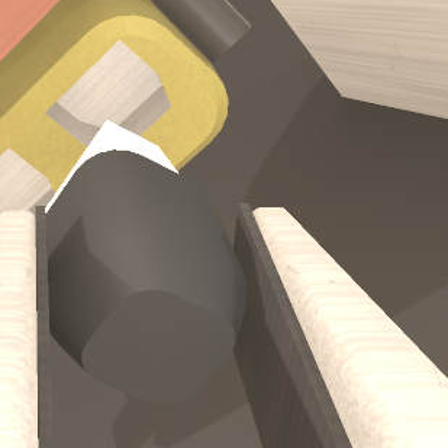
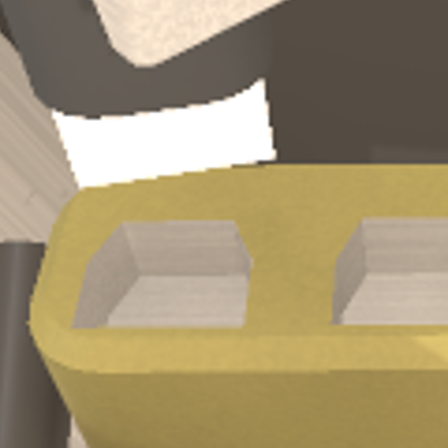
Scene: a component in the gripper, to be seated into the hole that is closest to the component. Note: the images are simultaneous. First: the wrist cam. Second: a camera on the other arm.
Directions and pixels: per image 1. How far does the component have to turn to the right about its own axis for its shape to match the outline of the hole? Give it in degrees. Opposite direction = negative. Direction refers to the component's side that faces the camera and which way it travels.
13

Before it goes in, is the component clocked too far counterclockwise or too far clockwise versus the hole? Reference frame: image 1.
counterclockwise

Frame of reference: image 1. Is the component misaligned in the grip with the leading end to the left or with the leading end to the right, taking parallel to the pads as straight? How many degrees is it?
Left, 2°

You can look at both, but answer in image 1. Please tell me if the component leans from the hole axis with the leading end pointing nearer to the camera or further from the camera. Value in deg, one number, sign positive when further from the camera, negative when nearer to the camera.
-1

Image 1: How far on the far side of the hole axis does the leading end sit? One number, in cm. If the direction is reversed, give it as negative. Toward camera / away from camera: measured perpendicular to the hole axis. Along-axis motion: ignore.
0.33

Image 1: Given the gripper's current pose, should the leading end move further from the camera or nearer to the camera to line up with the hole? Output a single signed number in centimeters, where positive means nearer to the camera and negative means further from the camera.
0.33

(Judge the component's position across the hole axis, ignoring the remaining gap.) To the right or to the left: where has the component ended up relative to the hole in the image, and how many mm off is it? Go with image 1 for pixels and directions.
To the left, 2.5 mm

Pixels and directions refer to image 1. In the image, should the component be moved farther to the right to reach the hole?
Yes
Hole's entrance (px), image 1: [113, 104]
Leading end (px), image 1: [116, 185]
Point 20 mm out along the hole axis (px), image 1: [132, 171]
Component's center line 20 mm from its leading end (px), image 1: [140, 280]
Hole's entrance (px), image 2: [167, 271]
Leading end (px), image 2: [172, 123]
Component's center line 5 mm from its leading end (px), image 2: [160, 74]
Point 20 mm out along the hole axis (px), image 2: [116, 109]
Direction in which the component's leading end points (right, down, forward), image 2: [0.00, 0.61, 0.79]
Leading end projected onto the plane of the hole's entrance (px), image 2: [209, 260]
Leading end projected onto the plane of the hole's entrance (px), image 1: [102, 127]

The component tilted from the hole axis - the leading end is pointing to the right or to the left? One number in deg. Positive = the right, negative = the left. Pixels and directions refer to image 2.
-1
